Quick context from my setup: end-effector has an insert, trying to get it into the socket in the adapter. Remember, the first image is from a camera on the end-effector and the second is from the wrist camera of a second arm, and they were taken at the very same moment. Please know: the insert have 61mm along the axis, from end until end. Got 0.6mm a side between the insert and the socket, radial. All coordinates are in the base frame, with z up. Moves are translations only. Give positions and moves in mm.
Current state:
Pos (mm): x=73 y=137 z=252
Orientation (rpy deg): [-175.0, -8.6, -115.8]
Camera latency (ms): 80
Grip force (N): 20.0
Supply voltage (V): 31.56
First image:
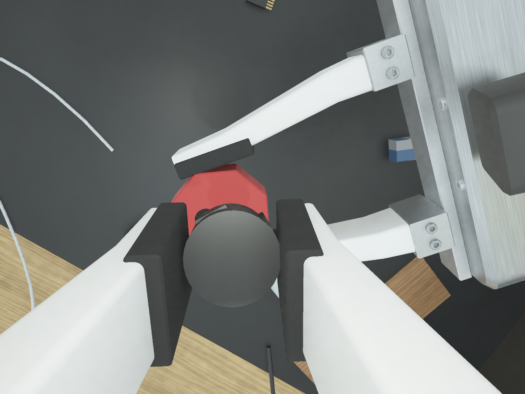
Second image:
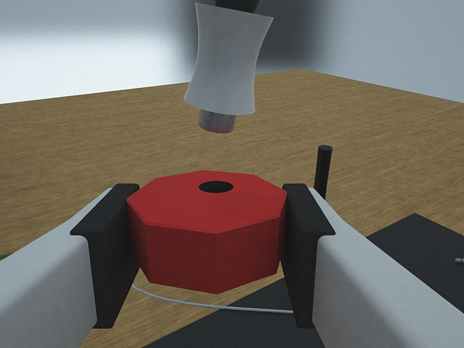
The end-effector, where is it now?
x=73 y=137 z=252
